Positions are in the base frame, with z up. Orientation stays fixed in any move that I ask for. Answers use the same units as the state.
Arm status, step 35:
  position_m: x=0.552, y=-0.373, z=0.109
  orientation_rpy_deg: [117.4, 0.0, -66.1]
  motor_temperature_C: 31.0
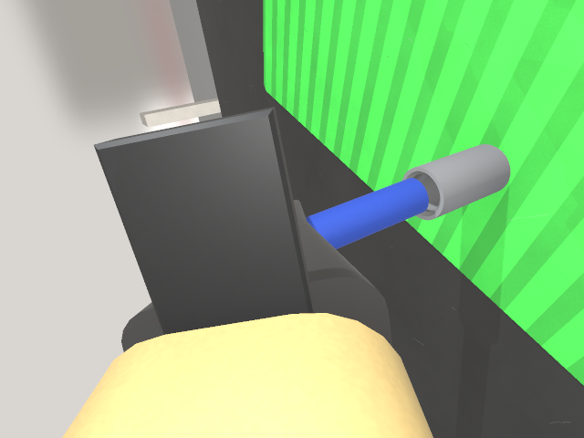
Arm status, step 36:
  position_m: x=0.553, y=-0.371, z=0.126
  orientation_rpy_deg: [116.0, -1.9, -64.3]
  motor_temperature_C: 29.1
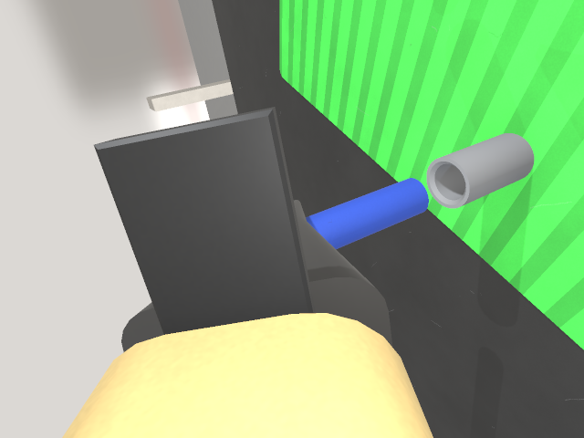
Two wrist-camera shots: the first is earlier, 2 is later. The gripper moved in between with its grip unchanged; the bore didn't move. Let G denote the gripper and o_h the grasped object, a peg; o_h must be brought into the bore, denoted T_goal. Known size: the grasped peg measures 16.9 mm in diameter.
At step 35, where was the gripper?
x=0.552, y=-0.373, z=0.109
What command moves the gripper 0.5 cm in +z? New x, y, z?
x=0.553, y=-0.371, z=0.131
